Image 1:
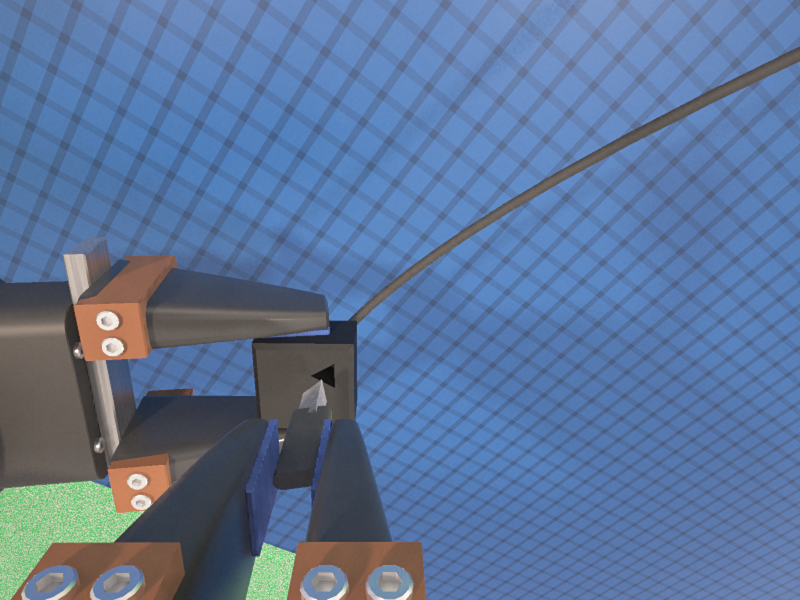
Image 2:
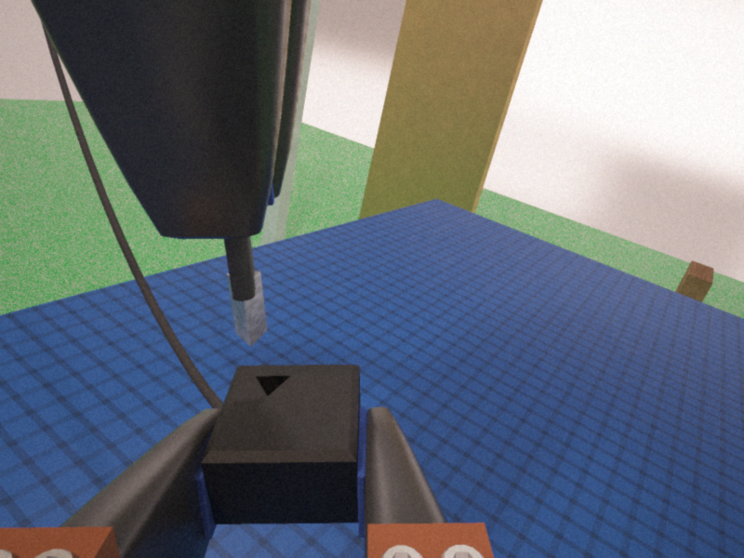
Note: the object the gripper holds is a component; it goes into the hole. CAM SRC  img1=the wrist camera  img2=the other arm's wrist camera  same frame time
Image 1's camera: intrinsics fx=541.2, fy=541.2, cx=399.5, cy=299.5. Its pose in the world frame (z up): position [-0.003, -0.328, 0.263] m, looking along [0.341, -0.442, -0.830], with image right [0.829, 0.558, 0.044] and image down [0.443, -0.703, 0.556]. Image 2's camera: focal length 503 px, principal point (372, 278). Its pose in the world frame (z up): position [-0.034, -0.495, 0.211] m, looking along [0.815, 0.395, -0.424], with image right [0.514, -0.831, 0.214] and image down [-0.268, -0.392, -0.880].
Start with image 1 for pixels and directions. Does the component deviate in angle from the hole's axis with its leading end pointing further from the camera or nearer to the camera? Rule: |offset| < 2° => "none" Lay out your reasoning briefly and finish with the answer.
If it were straight, the component would be seen about 31° from end-on
It's seen about 31° from end-on
Its tail end leans 31 - 31 = 0°
So: none

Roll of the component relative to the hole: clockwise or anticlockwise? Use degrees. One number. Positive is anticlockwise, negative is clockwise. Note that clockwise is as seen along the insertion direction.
10

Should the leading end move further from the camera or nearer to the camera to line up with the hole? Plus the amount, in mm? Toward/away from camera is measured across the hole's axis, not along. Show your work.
Image 1: leading end at (317, 390), hole at (326, 376)
Image 2: leading end at (251, 336), hole at (271, 382)
Let g be the gap along the axis, d the offset away from image 1's camera, and s the offset to the right in image 1
s ≈ -1.8 mm
In image 1 it looks 4.7 mm out along the axis: 0.49 g + 0.87 d + 0.01 s = 4.7
In image 2 it looks 11.0 mm out along the axis: 0.79 g - 0.28 d + 0.55 s = 11.0
Solving: g = 14.3 mm, d = -2.6 mm
So: further, 2.6 mm
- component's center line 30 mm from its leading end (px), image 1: (302, 454)
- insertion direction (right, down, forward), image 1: [-0.02, -0.36, 0.93]
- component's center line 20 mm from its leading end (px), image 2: (240, 258)
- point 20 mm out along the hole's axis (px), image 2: (262, 313)
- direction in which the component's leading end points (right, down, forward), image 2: [0.01, 0.89, 0.46]
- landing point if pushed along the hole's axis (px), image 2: (258, 385)
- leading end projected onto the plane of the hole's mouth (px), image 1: (322, 367)

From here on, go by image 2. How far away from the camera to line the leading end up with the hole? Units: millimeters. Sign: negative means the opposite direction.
0.4
